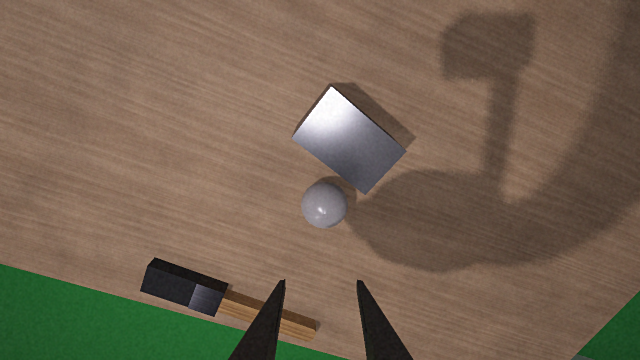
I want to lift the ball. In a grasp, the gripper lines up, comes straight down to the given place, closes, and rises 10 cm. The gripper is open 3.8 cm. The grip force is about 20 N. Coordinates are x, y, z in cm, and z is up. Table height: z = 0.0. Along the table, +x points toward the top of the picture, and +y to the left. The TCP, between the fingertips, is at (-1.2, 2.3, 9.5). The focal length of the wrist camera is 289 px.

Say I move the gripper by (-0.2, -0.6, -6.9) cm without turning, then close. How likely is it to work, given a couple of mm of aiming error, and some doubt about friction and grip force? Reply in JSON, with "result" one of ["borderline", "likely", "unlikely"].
{"result": "unlikely"}

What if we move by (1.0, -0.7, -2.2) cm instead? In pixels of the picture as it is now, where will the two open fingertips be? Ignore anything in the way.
(300, 244) and (365, 245)

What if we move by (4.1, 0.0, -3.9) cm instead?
(290, 185) and (352, 185)

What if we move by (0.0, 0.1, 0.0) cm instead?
(282, 283) and (353, 284)
